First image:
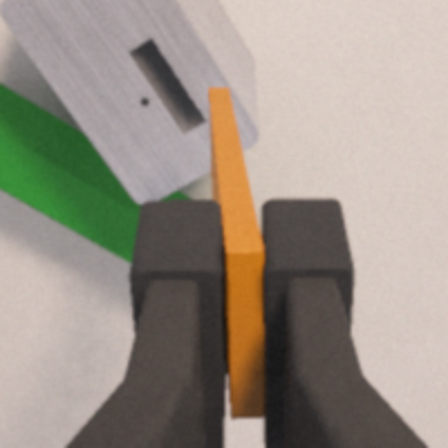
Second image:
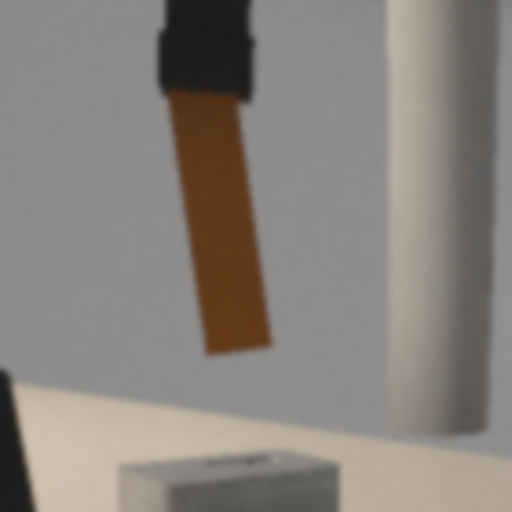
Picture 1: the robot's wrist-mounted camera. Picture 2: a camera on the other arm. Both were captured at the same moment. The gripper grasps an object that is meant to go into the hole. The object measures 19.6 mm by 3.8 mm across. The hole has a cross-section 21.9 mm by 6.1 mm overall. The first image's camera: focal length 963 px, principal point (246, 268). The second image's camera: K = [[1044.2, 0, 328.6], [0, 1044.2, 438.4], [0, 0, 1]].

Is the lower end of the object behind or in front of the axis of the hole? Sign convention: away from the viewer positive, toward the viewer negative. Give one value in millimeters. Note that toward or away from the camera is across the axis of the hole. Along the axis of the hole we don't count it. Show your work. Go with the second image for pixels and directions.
The second image: tip at (239, 352), hole at (240, 460)
The first image: tip at (219, 138), hole at (168, 87)
Let g be the gap along the axis, d the offset away from the second image's camera, and s the offset to the right in the second image
s ≈ -0.1 mm
In the second image it looks 31.6 mm out along the axis: 0.98 g + 0.18 d = 31.6
In the first image it looks 11.3 mm across the axis (right is positive): 0.97 d + 0.23 s = 11.3
Solving: g = 30.1 mm, d = 11.7 mm
Final answer: 11.7
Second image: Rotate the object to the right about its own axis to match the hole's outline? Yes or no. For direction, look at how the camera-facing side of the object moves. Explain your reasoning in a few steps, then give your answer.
Across its tip, its midline runs from (206, 356) to (273, 347)
Matched to the hole, that would run from (210, 356) to (268, 347)
So it's rolled about 30° to the left
Final answer: Yes
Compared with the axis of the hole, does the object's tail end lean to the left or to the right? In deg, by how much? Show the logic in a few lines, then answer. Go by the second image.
Tip at (239, 352)
50 mm back along its center line: (214, 178)
If it were straight, that would be at (239, 176)
The difference has a component of 25.1 px to the left
At about 3.52 px/mm, that's 25.1 / 3.52 = 7.1 mm
Its tail end leans asin(7.1 / 50) = 8° that way, so its tip points to the right
Final answer: Left, 8°
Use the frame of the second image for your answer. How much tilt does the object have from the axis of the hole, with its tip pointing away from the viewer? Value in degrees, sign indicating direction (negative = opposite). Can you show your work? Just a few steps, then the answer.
If it were straight, the object would be seen about 86° from end-on
It's seen about 89° from end-on
Its tail end leans 89 - 86 = 3° away from the viewer, so its tip points toward the viewer
Final answer: -3
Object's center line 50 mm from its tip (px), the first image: (231, 222)
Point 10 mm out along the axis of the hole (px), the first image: (165, 103)
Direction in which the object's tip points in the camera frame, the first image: [-0.06, -0.36, 0.93]
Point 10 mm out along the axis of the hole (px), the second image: (240, 425)
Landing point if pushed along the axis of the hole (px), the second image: (240, 453)
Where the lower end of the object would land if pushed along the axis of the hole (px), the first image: (221, 86)
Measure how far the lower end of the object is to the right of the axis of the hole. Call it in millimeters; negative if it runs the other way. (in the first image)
11.5
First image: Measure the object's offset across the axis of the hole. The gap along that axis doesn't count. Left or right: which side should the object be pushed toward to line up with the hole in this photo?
left
